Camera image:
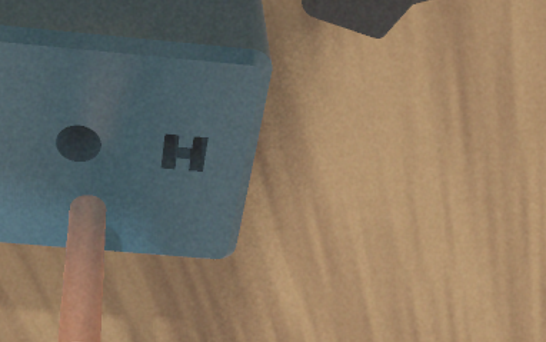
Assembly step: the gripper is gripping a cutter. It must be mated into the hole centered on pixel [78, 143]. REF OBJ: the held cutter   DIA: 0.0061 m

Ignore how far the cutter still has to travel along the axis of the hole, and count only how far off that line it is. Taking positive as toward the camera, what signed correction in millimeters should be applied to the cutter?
+8 mm
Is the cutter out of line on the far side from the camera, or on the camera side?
On the far side from the camera, 8 mm.
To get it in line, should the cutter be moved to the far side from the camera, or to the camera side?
To the camera side, 8 mm.
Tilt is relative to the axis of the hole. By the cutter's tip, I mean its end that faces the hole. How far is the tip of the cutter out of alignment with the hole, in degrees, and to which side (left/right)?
2 degrees, left
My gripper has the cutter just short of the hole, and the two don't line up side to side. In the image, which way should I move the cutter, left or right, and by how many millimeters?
Left, 3 mm
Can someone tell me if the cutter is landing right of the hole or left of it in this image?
It's landing right of it.
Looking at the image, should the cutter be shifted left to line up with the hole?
Yes
